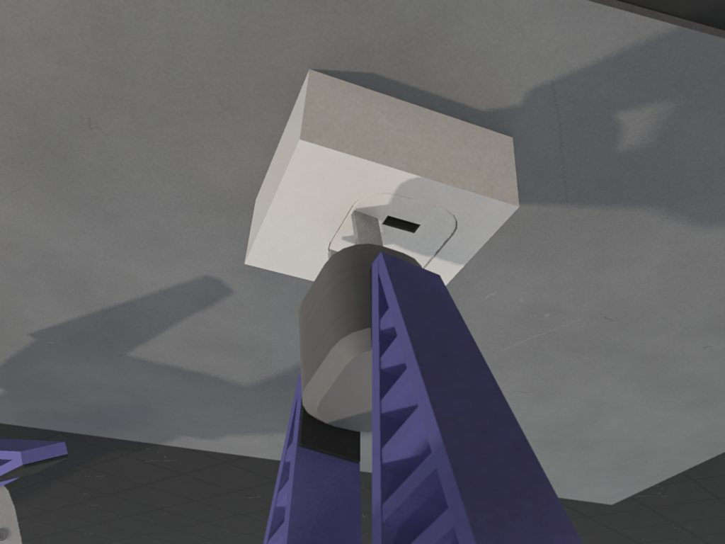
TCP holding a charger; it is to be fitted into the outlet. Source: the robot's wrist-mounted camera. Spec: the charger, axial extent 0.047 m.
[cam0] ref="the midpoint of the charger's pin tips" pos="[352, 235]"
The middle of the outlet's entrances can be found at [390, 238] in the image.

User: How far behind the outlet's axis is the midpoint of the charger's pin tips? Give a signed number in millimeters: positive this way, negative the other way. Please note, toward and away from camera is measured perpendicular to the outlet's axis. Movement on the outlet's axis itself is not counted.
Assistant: -3.4
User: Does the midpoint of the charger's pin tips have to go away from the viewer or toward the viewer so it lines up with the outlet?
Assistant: Away
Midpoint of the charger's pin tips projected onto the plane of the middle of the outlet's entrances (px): [352, 228]
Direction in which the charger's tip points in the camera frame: [-0.10, -0.67, 0.74]
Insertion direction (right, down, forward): [0.05, -0.83, 0.56]
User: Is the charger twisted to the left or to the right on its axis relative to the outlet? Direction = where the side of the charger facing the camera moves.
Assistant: Right
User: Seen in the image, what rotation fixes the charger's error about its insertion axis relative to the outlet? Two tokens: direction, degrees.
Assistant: anticlockwise 6.2
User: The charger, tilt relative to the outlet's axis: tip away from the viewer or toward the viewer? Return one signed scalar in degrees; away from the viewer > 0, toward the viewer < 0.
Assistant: 14.3
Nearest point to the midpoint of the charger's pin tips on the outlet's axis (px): [390, 245]
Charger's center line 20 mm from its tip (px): [360, 293]
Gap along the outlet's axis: 2.1 mm
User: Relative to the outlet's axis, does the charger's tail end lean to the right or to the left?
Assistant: Right
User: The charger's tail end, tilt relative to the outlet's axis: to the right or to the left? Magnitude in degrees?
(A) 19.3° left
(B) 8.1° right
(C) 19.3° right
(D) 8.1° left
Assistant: B
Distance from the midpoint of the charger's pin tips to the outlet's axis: 9.9 mm
